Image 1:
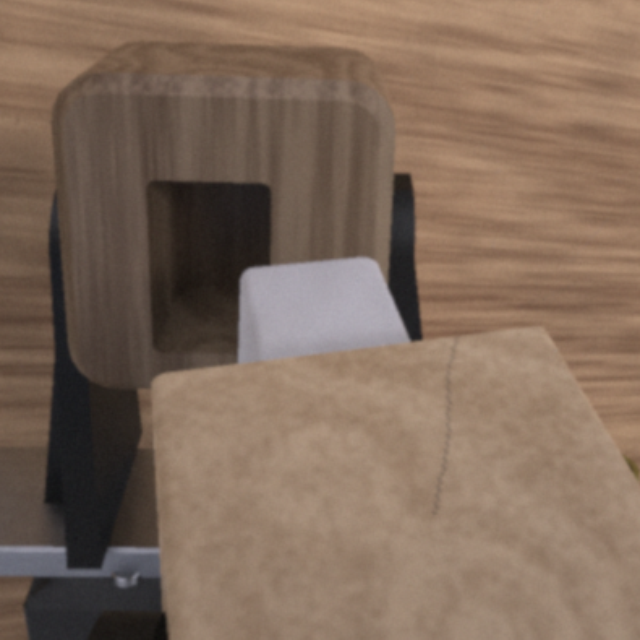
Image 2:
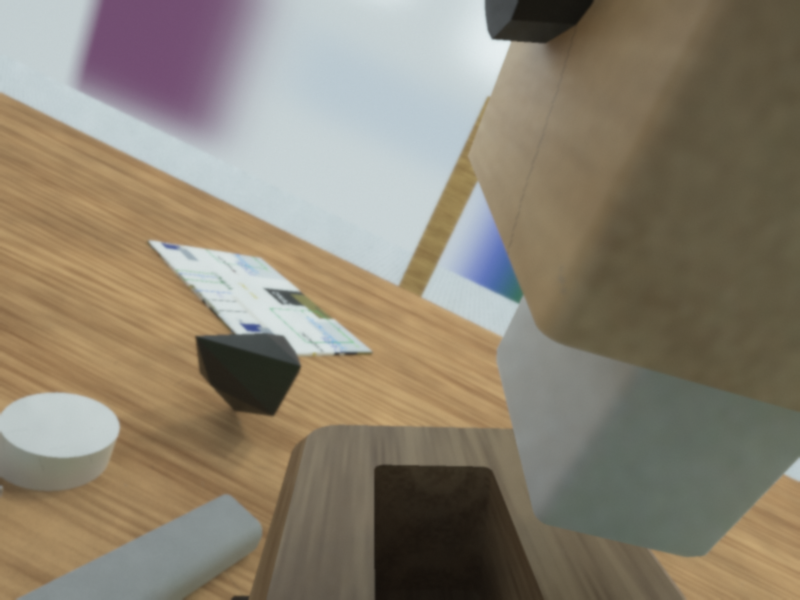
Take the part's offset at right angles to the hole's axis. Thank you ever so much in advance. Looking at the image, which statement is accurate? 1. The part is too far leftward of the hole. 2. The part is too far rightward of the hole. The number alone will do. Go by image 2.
2
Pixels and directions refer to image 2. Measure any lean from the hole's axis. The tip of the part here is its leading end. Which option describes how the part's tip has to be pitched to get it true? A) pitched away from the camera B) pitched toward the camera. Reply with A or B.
B
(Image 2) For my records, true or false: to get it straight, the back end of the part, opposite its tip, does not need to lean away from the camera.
False
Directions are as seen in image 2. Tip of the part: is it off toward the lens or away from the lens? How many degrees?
Away from the lens, 11°
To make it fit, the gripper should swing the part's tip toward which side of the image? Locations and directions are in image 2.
Right
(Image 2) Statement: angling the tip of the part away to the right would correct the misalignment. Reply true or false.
true
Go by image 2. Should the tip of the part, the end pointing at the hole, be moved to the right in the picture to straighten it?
Yes
